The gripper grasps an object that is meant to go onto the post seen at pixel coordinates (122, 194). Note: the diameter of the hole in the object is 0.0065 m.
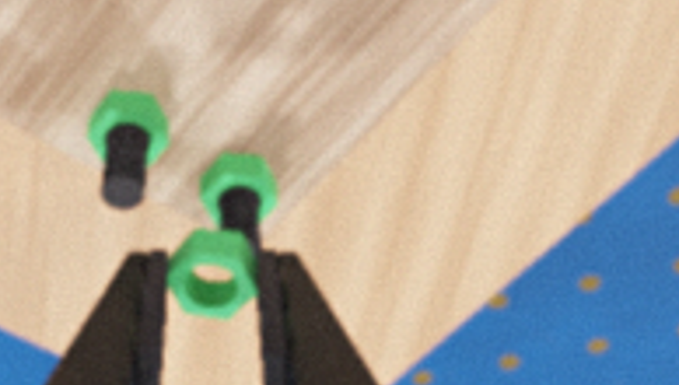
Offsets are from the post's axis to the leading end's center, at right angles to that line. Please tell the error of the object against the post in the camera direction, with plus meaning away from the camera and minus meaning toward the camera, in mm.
+1 mm
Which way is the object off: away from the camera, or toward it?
away
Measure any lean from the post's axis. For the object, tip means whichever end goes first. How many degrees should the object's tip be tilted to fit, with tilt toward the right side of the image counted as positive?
-6.2°
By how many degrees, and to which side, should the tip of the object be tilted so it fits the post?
6.2° to the left
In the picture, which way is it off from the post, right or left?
right
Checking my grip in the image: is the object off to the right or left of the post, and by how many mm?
Right, 12 mm
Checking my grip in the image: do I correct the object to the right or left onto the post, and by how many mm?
Left, 12 mm
